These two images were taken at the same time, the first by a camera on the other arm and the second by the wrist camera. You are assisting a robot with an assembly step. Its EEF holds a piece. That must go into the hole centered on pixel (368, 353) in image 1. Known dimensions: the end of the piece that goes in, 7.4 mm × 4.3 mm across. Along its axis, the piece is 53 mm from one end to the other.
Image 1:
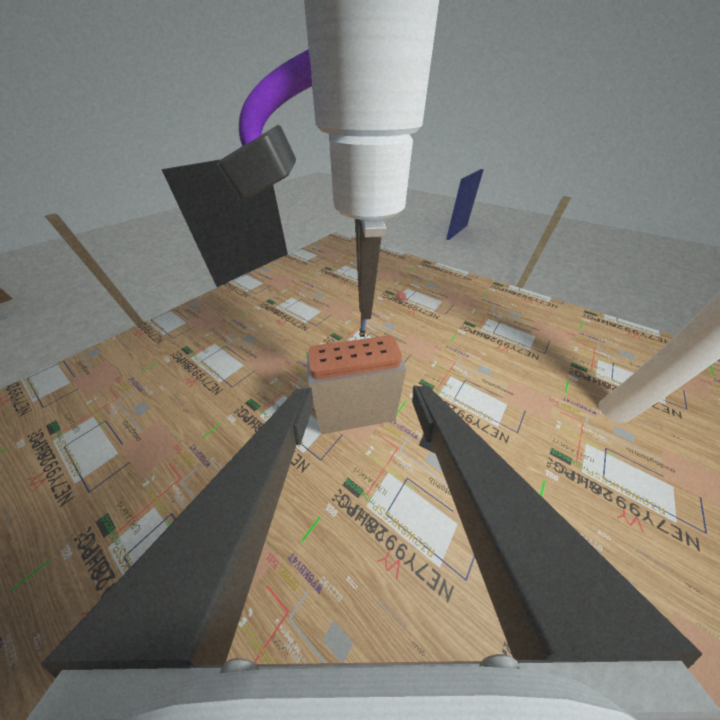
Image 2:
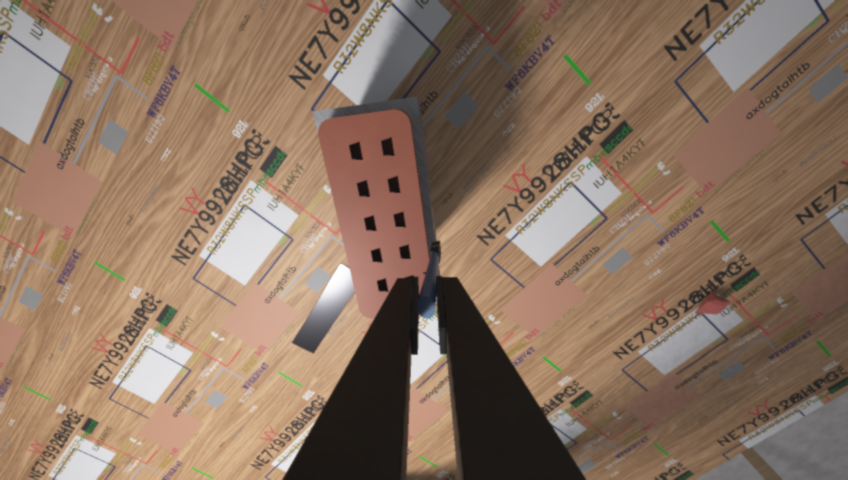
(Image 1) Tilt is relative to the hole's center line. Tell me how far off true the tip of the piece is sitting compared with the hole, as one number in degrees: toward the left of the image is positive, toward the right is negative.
3.0°

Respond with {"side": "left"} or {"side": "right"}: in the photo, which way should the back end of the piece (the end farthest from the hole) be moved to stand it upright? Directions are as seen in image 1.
{"side": "left"}

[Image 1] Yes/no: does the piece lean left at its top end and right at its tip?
no

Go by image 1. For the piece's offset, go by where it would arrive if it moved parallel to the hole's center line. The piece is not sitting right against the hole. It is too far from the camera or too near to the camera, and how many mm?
Too far from the camera, by 30.2 mm.

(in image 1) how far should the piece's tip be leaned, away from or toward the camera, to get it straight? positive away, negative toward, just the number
-6.1°

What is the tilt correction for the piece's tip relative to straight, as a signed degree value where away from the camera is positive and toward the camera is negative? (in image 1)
-6.1°

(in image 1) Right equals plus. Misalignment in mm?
-8.3 mm

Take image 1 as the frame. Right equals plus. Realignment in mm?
8.3 mm
